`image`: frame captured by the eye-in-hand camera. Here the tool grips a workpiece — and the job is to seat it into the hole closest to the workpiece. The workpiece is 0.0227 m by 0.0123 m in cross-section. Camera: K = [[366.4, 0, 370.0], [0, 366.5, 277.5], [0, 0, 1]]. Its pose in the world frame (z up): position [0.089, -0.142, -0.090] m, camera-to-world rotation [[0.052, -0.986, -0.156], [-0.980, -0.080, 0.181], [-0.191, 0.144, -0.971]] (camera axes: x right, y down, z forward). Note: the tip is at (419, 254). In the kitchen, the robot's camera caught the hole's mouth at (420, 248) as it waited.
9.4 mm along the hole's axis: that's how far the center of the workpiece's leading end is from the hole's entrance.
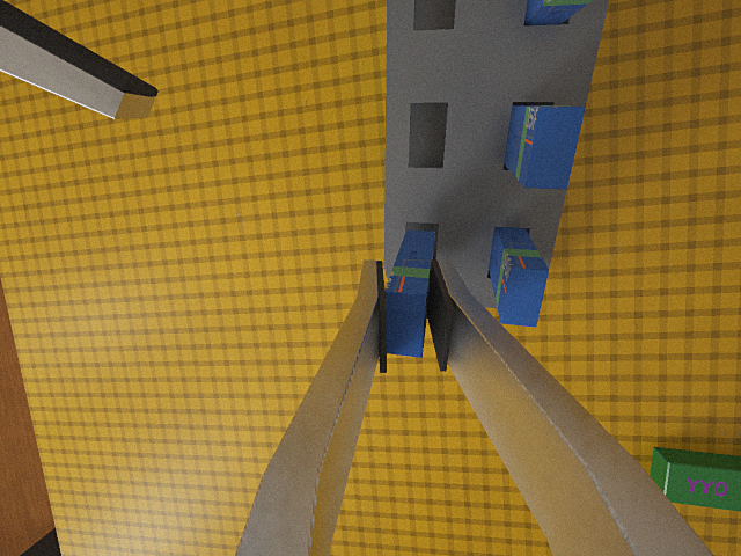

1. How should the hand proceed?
It's lined up and straight, so slide it straight in.
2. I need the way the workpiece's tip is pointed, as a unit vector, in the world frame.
[0.29, 0.00, -0.96]
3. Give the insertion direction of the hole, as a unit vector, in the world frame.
[0.29, 0.00, -0.96]
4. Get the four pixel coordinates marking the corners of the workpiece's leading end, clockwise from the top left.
(406, 229), (435, 231), (431, 278), (404, 276)
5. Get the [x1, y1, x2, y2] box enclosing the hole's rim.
[404, 221, 438, 274]
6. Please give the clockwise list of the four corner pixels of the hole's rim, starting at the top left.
(406, 221), (438, 223), (434, 274), (404, 271)
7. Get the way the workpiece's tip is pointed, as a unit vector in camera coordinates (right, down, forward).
[0.20, -0.42, 0.88]
